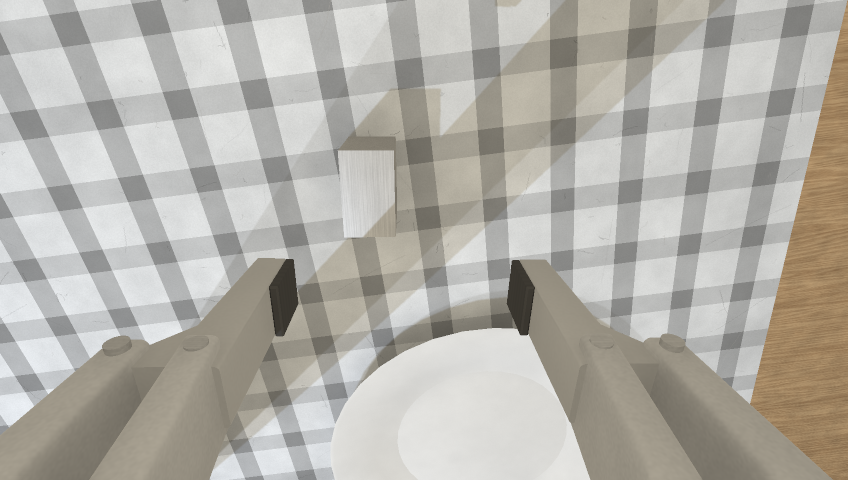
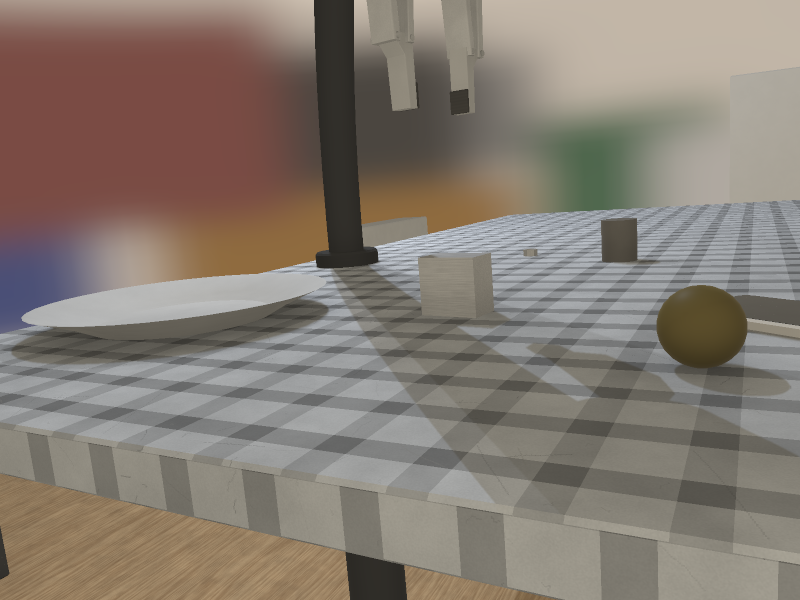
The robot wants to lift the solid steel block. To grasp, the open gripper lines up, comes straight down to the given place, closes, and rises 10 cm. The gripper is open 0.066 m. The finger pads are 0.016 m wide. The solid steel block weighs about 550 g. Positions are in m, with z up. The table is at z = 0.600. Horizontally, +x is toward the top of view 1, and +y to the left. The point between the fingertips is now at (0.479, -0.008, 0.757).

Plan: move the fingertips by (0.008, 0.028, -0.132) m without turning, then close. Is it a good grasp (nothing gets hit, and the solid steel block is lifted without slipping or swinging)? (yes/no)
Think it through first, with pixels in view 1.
Open fingertips: (301, 163) and (412, 165)
Their height above the table: 0.025 m
Way in: clear.
The fingers overlap it by 0.022 m from their tips.
Width at the pads: 0.030 m
Once gripped, the pads press on it head-on.
Weight: about 550 g
Center of mass: (371, 184), 0.012 m horizontally from the middle of where it's gripped
The pads can hold that.
Answer: yes

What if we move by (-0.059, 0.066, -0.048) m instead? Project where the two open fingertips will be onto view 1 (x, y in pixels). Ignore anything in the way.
(192, 346) and (336, 345)

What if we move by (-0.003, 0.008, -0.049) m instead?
(307, 232) and (464, 234)

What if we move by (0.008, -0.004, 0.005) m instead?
(304, 265) and (529, 265)

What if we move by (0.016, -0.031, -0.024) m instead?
(396, 205) and (582, 207)

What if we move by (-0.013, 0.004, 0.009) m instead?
(280, 333) and (498, 333)

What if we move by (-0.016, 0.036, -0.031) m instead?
(226, 281) and (396, 282)

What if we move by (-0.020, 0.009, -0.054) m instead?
(310, 264) and (458, 264)

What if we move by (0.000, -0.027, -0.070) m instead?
(391, 208) and (531, 209)
